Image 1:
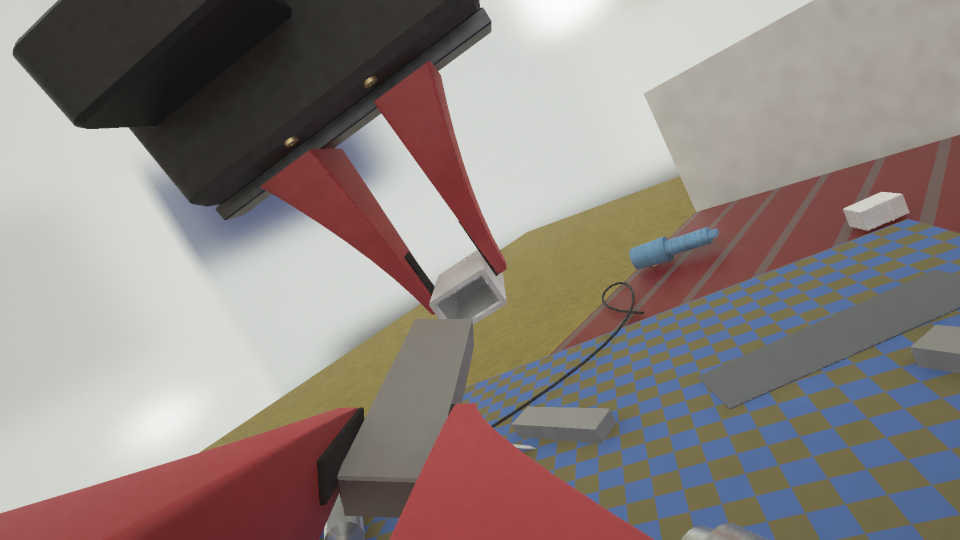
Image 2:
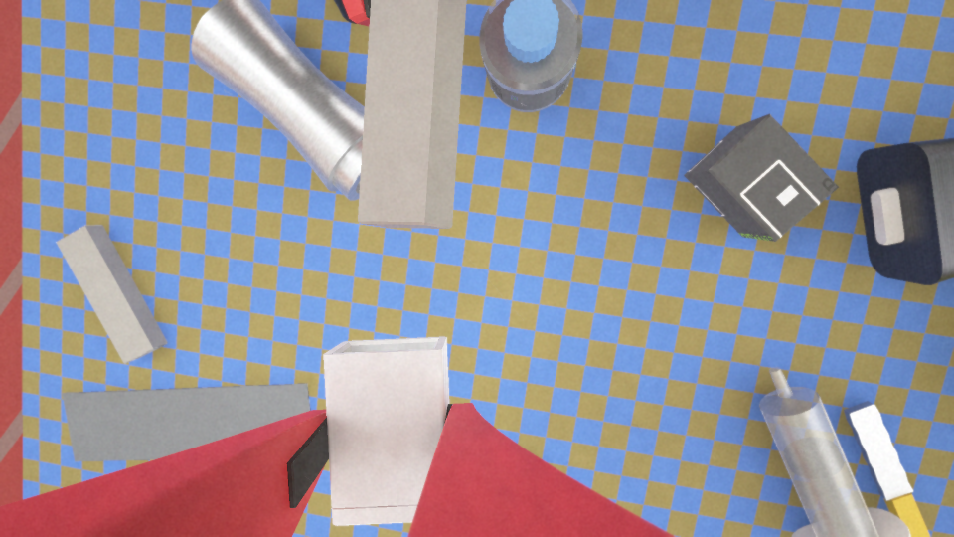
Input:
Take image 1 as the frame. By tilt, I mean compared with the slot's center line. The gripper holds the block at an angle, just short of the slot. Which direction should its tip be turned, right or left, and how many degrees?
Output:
Left, 4.2 degrees
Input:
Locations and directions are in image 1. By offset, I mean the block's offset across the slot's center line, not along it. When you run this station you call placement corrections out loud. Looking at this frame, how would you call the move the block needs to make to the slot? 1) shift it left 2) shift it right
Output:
2
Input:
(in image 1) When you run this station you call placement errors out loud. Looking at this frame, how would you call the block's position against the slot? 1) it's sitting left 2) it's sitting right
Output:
1
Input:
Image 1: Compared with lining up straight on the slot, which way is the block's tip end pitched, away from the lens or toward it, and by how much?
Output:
Toward the lens, 4.6°
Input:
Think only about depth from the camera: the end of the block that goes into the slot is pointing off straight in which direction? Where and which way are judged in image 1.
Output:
Toward the camera
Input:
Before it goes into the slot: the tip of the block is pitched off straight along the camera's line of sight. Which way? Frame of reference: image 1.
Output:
Toward the lens
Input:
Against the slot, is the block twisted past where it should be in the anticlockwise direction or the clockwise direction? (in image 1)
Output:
clockwise
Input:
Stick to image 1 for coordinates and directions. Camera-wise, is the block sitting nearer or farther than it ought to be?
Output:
farther
